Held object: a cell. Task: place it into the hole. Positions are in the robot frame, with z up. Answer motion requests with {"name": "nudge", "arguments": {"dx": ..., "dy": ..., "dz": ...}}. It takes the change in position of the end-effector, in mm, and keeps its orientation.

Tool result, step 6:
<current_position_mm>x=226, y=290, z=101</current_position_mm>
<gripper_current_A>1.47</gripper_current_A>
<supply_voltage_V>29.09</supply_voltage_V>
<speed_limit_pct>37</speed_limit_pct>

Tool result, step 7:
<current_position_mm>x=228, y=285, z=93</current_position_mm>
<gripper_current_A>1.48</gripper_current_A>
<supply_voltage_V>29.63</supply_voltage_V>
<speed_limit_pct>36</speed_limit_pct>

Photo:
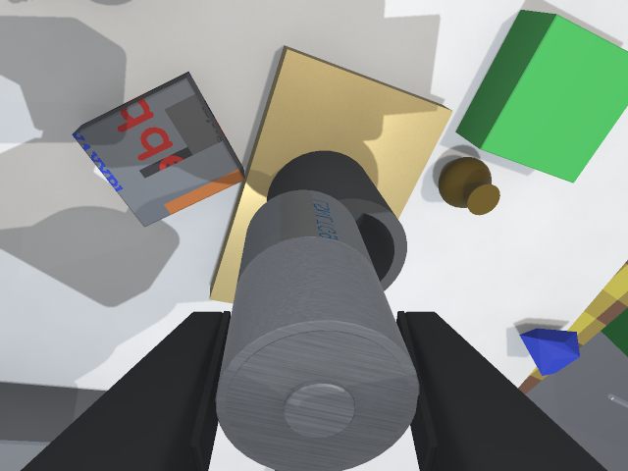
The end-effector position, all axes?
x=228, y=285, z=93
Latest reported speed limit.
36%
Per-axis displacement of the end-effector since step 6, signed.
x=2, y=-5, z=-8
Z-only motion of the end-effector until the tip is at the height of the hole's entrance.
{"name": "nudge", "arguments": {"dx": 0, "dy": 0, "dz": -4}}
